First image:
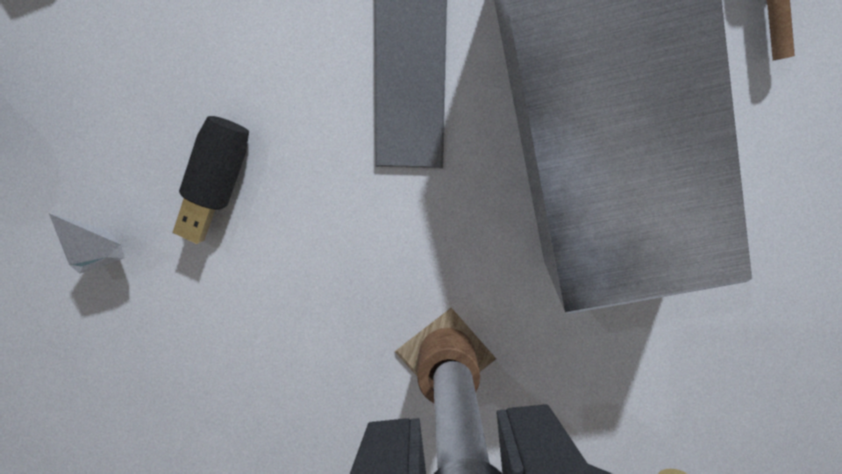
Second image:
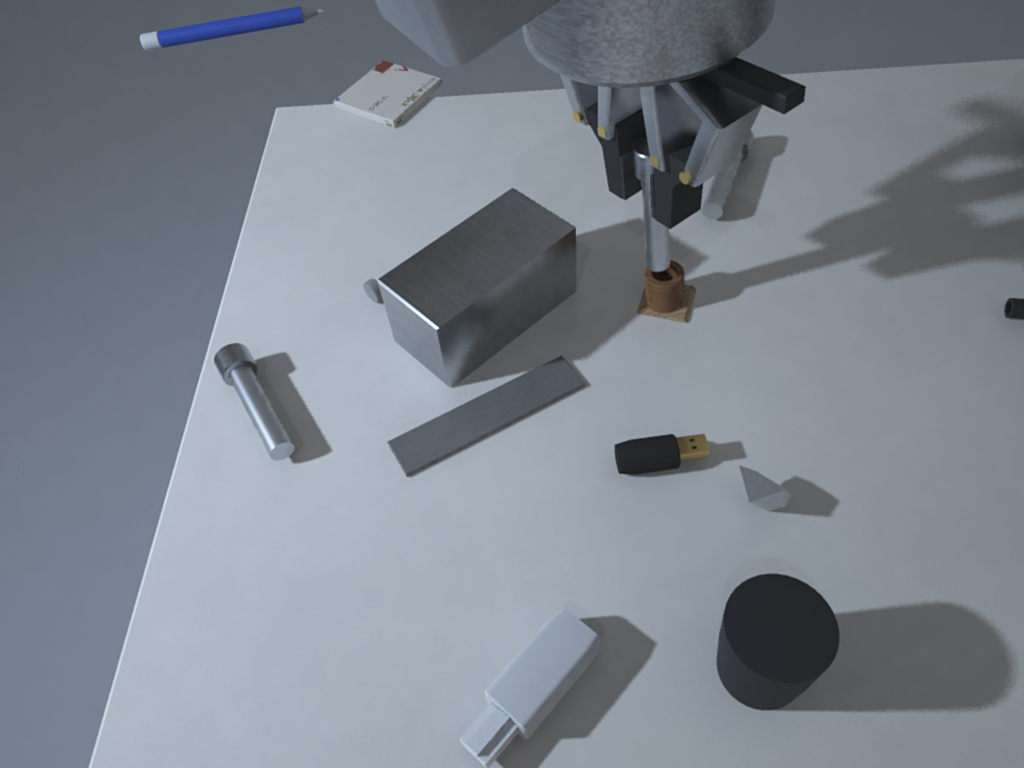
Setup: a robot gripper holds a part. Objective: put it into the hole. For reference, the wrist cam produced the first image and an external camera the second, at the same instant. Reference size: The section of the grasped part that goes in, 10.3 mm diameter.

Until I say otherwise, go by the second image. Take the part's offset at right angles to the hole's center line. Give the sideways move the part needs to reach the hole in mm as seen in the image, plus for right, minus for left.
+3 mm
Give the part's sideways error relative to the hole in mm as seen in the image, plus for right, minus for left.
-3 mm
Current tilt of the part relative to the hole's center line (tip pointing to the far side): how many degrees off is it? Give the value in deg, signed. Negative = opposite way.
-1
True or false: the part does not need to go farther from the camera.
False
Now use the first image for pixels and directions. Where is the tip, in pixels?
(452, 379)
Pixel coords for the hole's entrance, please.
(448, 378)
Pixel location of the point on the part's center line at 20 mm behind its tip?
(457, 417)
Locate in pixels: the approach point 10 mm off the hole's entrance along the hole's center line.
(449, 394)
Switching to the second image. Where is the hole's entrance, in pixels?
(664, 272)
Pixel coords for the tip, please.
(658, 263)
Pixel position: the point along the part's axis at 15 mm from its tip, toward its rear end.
(656, 237)
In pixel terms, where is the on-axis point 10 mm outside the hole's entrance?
(663, 255)
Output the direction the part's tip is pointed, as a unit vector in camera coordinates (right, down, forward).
[0.17, 0.63, 0.76]
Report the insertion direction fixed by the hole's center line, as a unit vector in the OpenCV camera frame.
[0.16, 0.62, 0.77]
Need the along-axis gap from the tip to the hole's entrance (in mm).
6
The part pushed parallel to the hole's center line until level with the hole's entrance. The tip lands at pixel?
(658, 273)
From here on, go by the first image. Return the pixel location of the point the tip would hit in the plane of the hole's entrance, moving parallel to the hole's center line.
(452, 369)
